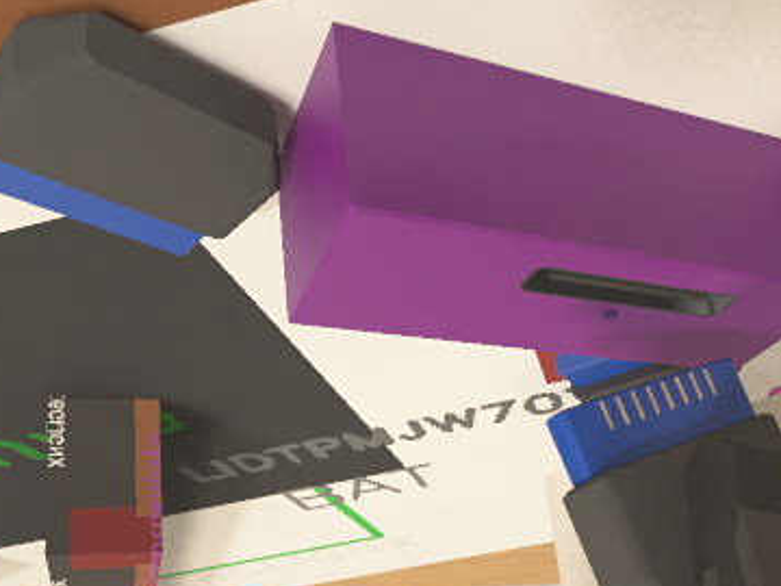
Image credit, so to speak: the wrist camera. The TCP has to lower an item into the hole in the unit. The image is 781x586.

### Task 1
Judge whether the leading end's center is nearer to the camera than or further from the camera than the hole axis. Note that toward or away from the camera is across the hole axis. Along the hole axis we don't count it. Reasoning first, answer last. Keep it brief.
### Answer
Leading end at (641, 387), hole at (632, 293)
Gap along the axis ≈ 11.7 mm
Pushed straight in, it lands at (625, 303)
Its miss has a component of 7.8 px further from the camera
Scale that way ≈ 3.78 px/mm
Offset = 7.8 / 3.78 = 2.1 mm
Answer: further

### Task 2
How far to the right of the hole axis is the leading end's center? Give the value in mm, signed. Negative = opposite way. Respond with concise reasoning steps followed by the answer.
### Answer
Leading end at (641, 387), hole at (632, 293)
Gap along the axis ≈ 11.7 mm
Pushed straight in, it lands at (625, 303)
Its miss has a component of 8.8 px to the left
Scale that way ≈ 8.11 px/mm
Offset = 8.8 / 8.11 = 1.1 mm
Answer: -1.1

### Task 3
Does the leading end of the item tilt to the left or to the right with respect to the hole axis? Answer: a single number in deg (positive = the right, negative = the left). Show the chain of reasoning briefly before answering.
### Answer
Leading end at (641, 387)
10 mm back along its center line: (674, 461)
If it were straight, that would be at (657, 463)
The difference has a component of 17.8 px to the right
At about 8.44 px/mm, that's 17.8 / 8.44 = 2.1 mm
Its rear end leans asin(2.1 / 10) = 12° that way, so its leading end points to the left
Answer: -12

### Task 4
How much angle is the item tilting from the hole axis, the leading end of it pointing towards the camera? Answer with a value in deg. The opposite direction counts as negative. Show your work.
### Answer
If it were straight, the item would be seen about 67° from end-on
It's seen about 83° from end-on
Its rear end leans 83 - 67 = 16° further from the camera, so its leading end points nearer to the camera
Answer: 16
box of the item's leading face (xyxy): [541, 355, 733, 422]
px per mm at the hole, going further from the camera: 3.9
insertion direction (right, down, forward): [-0.13, -0.94, 0.31]
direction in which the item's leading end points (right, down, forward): [-0.39, -0.92, 0.09]
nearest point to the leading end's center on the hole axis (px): (649, 378)
